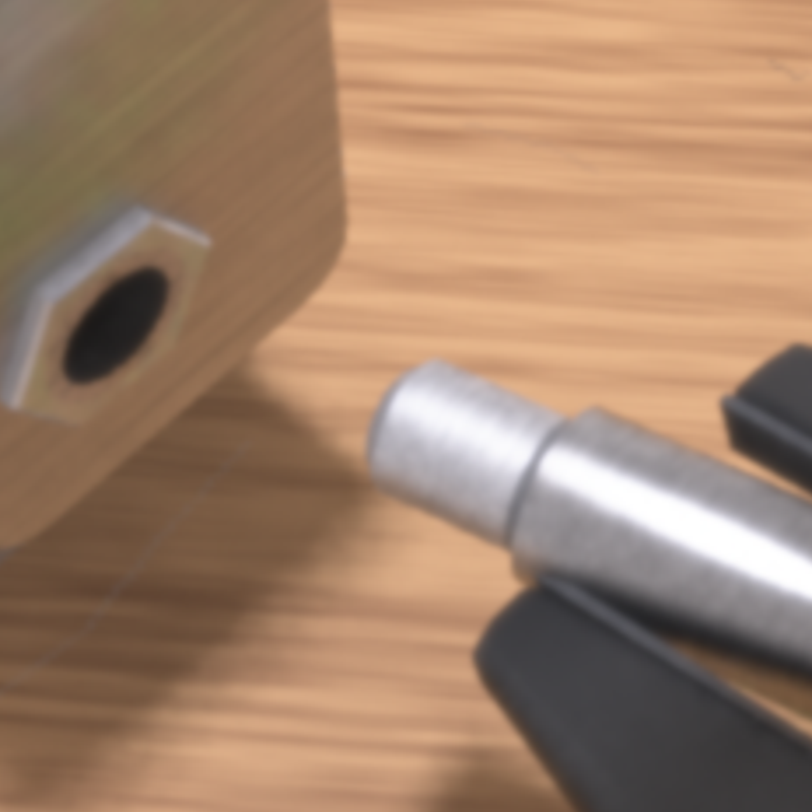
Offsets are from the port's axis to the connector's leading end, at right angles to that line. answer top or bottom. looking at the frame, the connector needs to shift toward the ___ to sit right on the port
bottom

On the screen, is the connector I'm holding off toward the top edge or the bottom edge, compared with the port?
top

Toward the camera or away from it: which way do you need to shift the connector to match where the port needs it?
Toward

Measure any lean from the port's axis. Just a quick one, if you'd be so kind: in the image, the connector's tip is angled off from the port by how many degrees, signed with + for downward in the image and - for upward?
+14°

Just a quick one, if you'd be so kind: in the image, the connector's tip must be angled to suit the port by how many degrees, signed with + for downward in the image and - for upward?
-14°

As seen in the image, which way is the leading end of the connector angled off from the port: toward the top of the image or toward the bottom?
bottom
